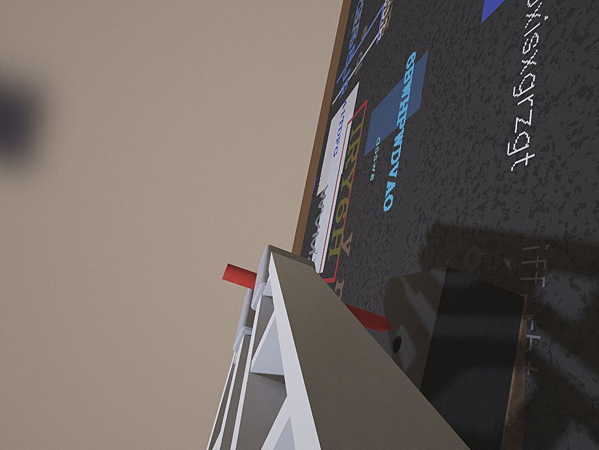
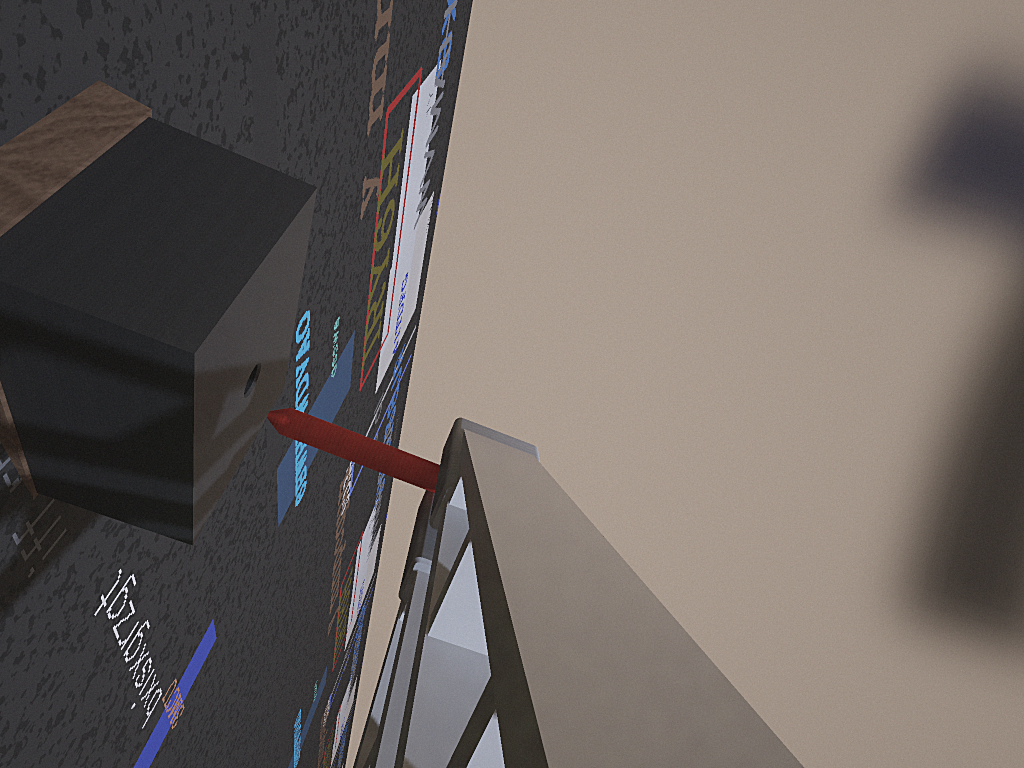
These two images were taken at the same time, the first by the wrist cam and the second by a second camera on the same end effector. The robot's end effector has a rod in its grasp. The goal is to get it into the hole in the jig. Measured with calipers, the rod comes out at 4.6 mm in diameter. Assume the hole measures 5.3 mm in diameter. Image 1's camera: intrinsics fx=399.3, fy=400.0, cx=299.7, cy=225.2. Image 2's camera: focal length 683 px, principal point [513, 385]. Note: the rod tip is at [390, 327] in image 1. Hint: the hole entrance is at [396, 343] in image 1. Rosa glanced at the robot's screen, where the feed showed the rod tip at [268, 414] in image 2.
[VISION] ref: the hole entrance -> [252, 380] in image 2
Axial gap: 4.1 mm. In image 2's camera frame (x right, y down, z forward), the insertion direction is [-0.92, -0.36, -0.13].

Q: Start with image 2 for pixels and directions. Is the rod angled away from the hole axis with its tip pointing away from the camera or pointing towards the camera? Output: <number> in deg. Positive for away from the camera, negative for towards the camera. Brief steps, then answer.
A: If it were straight, the rod would be seen about 80° from end-on
It's seen about 78° from end-on
Its back end leans 80 - 78 = 2° towards the camera, so its tip points away from the camera
Final answer: 2

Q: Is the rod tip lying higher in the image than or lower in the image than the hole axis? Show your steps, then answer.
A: Tip at [268, 414], hole at [252, 380]
Gap along the axis ≈ 4.1 mm
Pushed straight in, it lands at [244, 405]
Its miss has a component of 26.7 px down in the image
Scale that way ≈ 6.32 px/mm
Offset = 26.7 / 6.32 = 4.2 mm
Final answer: Lower

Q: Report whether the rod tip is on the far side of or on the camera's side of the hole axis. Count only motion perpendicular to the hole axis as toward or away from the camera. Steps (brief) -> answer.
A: Image 2: tip at [268, 414], hole at [252, 380]
Image 1: tip at [390, 327], hole at [396, 343]
Let g be the gap along the axis, d the offset away from image 2's camera, and s the offset downward in image 2
s ≈ 4.2 mm
In image 2 it looks 4.3 mm out along the axis: 0.98 g + 0.21 d = 4.3
In image 1 it looks -4.1 mm across the axis (down is positive): -0.76 d - 0.65 s = -4.1
Solving: g = 4.0 mm, d = 1.8 mm
Final answer: Far side
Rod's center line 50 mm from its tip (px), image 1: [232, 273]
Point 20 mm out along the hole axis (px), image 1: [336, 322]
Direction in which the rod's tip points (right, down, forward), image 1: [0.92, 0.34, 0.18]
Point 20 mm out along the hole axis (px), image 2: [371, 424]
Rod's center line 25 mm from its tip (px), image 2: [414, 470]
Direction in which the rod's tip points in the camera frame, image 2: [-0.93, -0.37, -0.09]
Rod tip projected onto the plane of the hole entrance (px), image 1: [402, 331]

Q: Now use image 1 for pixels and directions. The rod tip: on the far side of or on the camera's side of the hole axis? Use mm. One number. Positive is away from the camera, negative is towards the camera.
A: -2.0

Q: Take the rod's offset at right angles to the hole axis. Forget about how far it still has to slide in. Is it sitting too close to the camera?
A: Yes

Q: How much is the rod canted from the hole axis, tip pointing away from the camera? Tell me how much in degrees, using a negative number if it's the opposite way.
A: 2
